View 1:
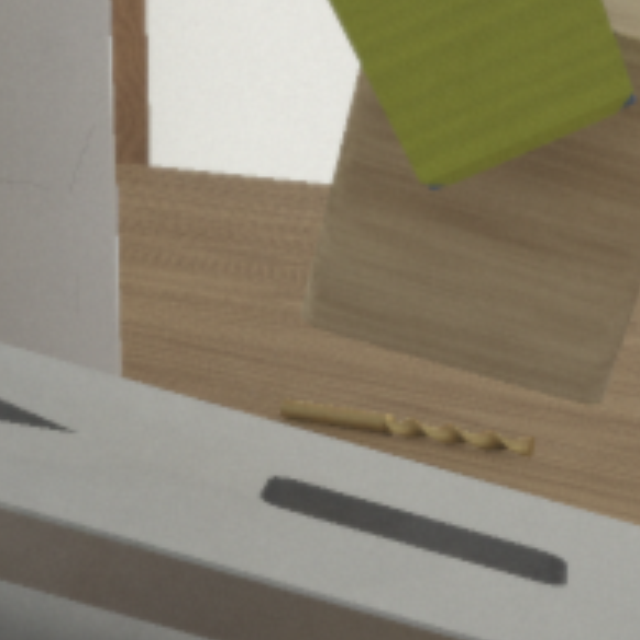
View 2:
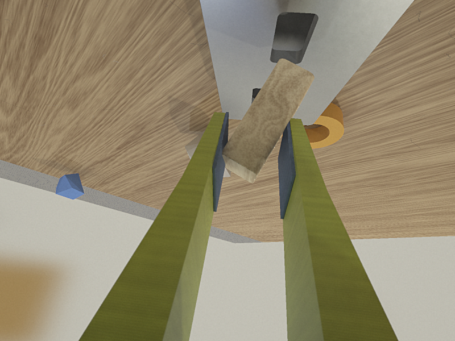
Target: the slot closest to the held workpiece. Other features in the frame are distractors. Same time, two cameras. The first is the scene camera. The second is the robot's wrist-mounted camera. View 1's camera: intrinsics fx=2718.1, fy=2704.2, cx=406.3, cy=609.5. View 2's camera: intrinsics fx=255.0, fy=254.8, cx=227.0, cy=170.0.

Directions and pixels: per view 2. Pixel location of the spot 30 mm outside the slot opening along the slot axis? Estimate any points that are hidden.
(284, 120)

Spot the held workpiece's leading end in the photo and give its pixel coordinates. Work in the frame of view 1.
(460, 329)

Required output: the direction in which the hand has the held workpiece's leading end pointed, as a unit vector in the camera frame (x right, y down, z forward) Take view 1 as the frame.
[-0.22, 0.74, 0.64]

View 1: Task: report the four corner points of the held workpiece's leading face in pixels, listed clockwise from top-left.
(323, 250), (617, 334), (601, 411), (296, 323)

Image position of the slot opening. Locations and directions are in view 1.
(415, 530)

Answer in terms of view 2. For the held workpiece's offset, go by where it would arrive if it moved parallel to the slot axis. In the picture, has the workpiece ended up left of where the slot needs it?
No

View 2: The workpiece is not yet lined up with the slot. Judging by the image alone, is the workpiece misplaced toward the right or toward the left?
Toward the right

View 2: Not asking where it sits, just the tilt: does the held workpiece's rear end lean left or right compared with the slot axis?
Left

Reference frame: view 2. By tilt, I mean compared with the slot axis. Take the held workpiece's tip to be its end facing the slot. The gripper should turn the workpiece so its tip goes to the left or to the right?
So the tip goes to the left.

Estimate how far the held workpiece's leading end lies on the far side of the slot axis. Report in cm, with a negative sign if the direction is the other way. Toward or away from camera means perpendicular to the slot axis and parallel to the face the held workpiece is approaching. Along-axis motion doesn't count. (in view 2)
-0.1

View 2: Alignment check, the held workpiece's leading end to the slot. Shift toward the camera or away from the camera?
Away

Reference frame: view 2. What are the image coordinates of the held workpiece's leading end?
(289, 87)

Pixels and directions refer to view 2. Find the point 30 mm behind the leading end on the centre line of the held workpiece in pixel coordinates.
(245, 160)

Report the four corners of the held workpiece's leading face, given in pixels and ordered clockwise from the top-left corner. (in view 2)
(279, 56), (316, 74), (296, 110), (270, 96)

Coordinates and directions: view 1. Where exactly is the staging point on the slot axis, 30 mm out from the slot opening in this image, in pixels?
(511, 200)

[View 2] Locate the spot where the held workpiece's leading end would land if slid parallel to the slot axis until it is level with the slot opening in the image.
(293, 39)

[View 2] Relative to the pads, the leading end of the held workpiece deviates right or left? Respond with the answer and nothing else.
Right

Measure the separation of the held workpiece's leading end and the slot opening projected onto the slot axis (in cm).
1.8 cm

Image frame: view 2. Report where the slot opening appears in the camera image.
(291, 41)

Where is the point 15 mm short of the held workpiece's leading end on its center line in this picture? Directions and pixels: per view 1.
(501, 183)

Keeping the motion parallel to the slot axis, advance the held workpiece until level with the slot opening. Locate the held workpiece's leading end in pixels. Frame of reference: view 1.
(403, 525)

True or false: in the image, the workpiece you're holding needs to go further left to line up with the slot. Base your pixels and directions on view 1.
False

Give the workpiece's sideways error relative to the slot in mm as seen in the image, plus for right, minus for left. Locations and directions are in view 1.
-1 mm
